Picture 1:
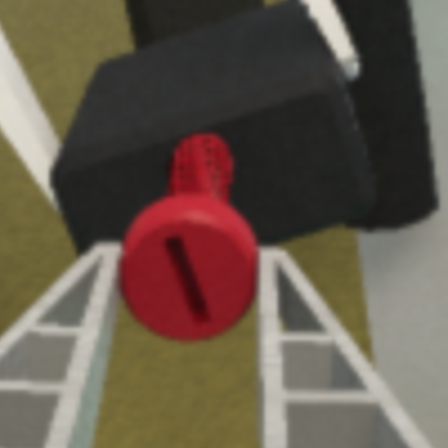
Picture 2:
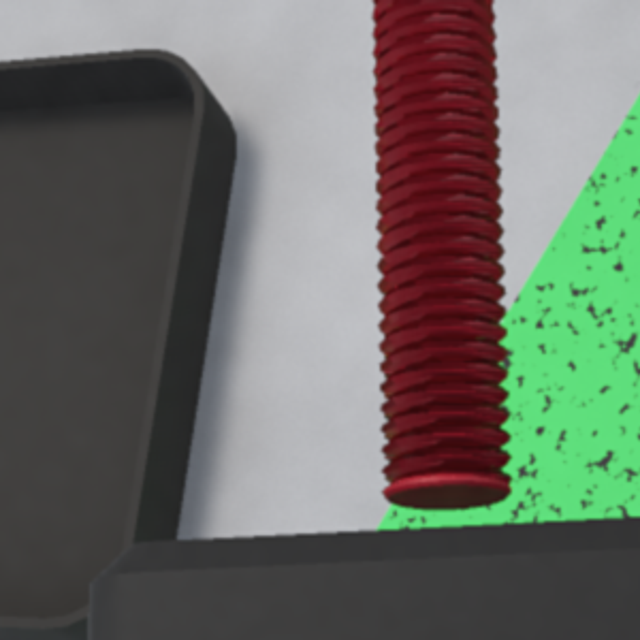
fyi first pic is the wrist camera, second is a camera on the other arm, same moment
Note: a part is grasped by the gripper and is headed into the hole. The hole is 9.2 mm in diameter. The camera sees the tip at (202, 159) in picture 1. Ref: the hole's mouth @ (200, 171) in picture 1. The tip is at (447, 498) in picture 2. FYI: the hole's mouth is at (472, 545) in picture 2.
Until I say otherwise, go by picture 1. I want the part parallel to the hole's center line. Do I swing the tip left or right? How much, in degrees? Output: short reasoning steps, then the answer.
Tip at (202, 159)
30 mm back along its center line: (193, 231)
If it were straight, that would be at (195, 234)
The difference has a component of 1.9 px left
At about 8.51 px/mm, that's 1.9 / 8.51 = 0.2 mm
Its rear end leans asin(0.2 / 30) = 0° that way
Final answer: 0°
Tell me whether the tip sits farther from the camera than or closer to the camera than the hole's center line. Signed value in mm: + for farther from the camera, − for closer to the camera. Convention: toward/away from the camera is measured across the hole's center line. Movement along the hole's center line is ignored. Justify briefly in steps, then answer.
Picture 1: tip at (202, 159), hole at (200, 171)
Picture 2: tip at (447, 498), hole at (472, 545)
Let g be the gap along the axis, d the offset away from picture 1's camera, and s the offset to the right in picture 1
s ≈ 0.2 mm
In picture 1 it looks -1.6 mm out along the axis: 0.3 g + 0.95 d = -1.6
In picture 2 it looks 2.9 mm out along the axis: 0.98 g - 0.17 d - 0.1 s = 2.9
Solving: g = 2.5 mm, d = -2.5 mm
Final answer: -2.5
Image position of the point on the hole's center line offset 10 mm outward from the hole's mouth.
(197, 193)
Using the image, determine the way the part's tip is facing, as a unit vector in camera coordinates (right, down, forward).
[0.05, -0.35, 0.94]
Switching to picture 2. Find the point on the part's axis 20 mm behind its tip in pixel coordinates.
(438, 185)
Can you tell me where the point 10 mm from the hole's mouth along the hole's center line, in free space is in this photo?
(467, 387)
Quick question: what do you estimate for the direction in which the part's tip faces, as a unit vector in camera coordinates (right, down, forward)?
[0.01, 0.98, -0.20]
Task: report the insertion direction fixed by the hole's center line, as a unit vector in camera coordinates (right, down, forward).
[0.01, 0.98, -0.21]
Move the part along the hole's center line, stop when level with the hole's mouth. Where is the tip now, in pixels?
(448, 539)
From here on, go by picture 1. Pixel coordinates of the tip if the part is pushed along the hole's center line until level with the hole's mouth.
(203, 154)
